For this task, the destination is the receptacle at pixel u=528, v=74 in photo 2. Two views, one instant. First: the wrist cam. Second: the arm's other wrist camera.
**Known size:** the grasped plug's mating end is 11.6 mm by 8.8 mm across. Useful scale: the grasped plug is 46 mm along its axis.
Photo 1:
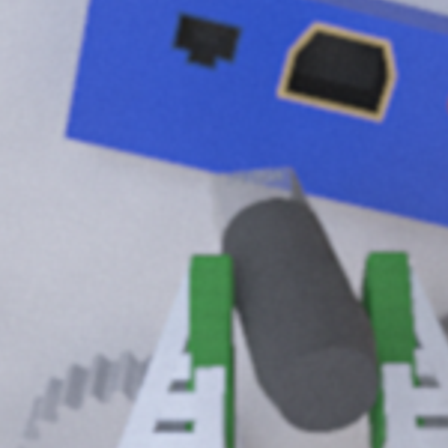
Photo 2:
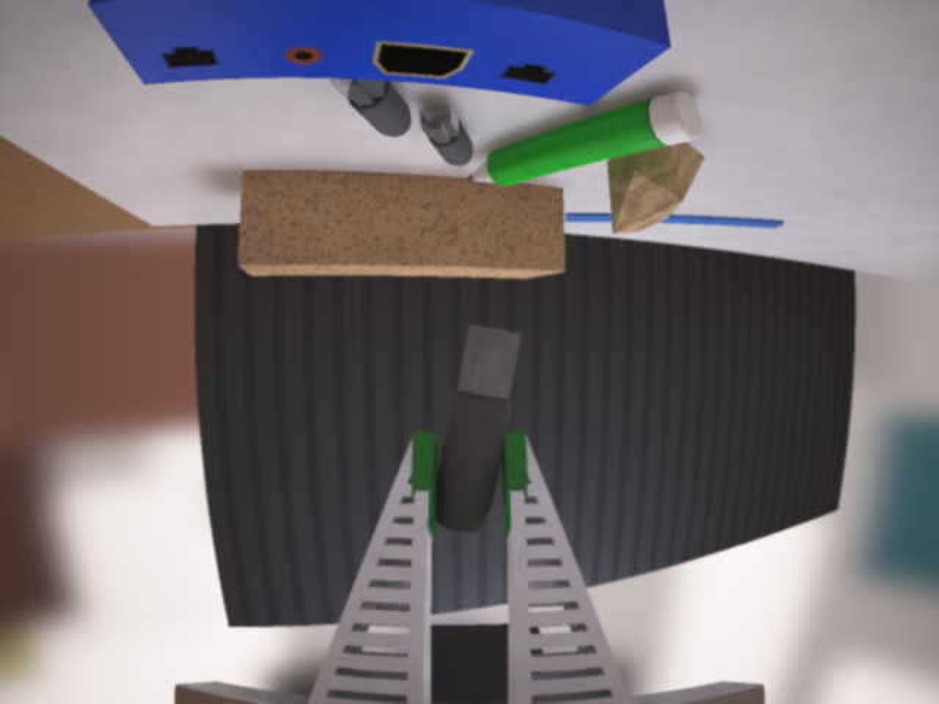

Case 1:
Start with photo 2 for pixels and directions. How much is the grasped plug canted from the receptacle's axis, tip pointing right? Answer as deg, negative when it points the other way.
10
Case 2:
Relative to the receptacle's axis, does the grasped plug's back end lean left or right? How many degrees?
Left, 10°
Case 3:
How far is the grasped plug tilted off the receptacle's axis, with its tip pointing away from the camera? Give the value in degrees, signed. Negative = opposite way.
4
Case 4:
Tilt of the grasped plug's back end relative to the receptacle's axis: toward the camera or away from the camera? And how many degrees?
Toward, 4°
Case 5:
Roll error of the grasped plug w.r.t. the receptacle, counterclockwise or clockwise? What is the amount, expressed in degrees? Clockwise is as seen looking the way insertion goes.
Counterclockwise, 15°
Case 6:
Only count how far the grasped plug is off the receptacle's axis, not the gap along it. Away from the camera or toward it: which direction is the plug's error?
Toward the camera.
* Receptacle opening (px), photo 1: x=206, y=37
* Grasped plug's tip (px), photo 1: x=251, y=190
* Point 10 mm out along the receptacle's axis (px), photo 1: x=204, y=53
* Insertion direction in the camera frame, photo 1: [-0.01, -0.46, 0.89]
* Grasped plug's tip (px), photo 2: x=494, y=329
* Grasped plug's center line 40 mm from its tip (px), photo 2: x=463, y=500
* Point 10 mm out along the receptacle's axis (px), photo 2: x=529, y=110
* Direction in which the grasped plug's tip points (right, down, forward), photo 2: [0.18, -0.98, -0.01]
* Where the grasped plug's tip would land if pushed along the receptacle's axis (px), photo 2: x=493, y=67
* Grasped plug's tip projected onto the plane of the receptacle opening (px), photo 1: x=252, y=55
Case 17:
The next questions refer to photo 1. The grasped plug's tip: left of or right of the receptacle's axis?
Right
